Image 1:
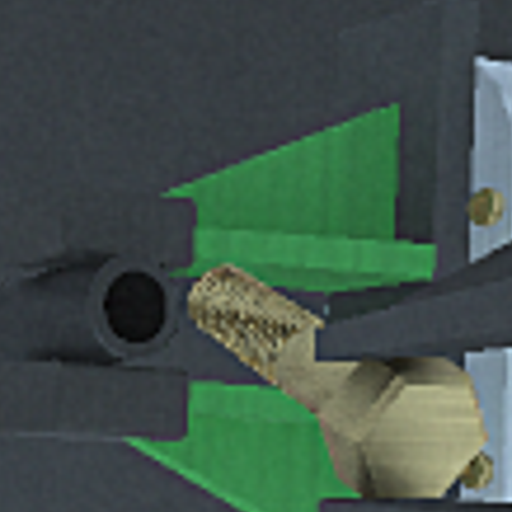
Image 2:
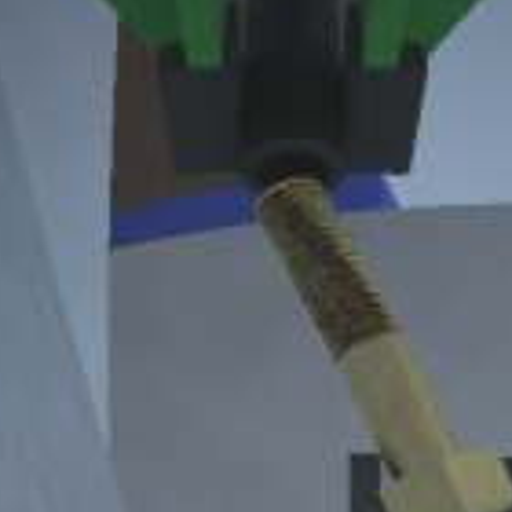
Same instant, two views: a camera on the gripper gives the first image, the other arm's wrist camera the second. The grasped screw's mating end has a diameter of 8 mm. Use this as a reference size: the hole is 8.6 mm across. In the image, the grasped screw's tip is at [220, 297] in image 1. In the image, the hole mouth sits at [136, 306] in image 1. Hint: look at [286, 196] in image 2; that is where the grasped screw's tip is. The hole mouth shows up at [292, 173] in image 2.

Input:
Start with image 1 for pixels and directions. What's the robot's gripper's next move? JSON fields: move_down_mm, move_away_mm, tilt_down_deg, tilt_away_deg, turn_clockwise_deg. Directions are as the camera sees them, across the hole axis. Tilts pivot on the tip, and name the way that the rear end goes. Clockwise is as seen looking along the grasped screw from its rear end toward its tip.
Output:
{"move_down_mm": -0.5, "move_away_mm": -5.6, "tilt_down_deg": -22, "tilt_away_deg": 12, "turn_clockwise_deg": 0}
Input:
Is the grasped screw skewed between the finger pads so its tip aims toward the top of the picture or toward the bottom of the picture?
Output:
up
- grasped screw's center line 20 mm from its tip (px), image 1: [304, 357]
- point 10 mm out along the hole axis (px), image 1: [185, 298]
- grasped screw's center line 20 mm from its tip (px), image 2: [365, 340]
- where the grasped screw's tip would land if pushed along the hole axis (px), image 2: [286, 144]
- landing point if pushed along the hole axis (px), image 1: [177, 304]
